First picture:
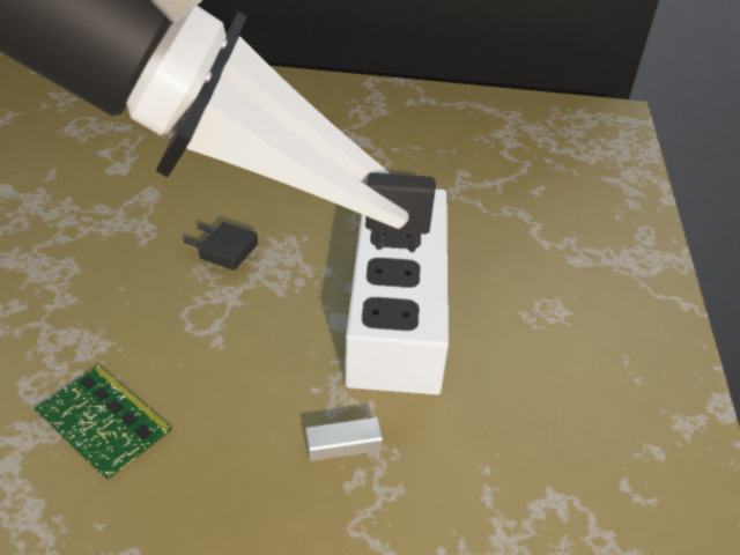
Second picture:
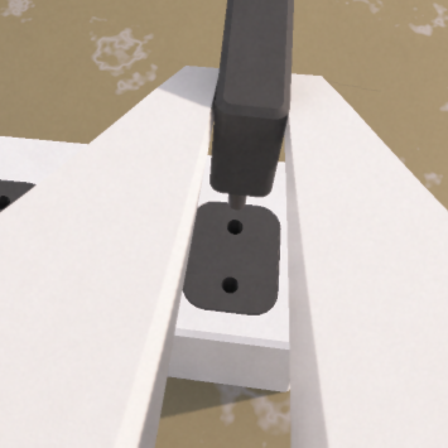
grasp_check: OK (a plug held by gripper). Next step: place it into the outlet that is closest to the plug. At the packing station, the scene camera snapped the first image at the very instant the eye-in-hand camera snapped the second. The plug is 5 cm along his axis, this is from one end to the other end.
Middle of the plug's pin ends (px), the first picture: (395, 249)
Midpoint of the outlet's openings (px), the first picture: (390, 313)
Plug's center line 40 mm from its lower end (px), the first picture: (400, 194)
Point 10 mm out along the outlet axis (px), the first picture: (391, 301)
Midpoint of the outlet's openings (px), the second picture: (232, 255)
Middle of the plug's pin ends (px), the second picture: (239, 168)
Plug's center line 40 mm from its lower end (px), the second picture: (253, 67)
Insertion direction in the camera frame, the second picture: [0.05, 0.61, 0.79]
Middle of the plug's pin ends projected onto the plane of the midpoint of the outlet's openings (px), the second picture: (233, 255)
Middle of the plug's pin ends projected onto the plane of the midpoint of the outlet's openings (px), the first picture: (390, 313)
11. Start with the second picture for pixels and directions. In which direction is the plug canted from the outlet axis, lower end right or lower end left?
Left
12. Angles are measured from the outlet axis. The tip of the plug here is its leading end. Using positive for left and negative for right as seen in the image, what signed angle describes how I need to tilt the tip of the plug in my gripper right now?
-2°
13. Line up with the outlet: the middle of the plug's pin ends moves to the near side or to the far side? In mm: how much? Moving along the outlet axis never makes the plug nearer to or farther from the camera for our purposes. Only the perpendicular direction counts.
0.0 mm
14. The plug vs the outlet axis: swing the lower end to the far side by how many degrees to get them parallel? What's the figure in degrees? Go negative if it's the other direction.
1
